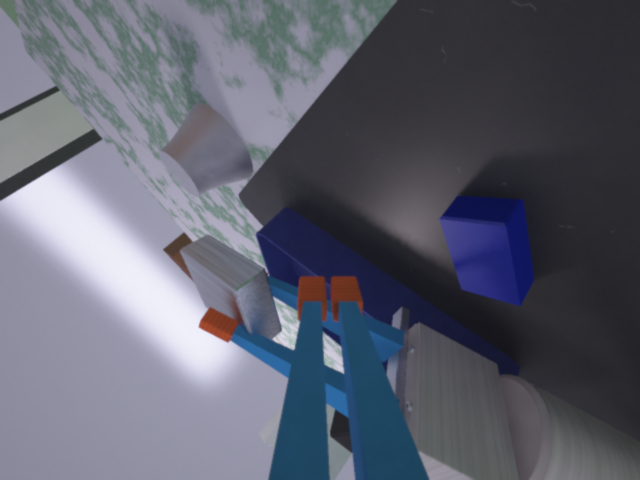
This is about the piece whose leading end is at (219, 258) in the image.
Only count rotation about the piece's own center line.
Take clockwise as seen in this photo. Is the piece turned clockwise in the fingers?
yes
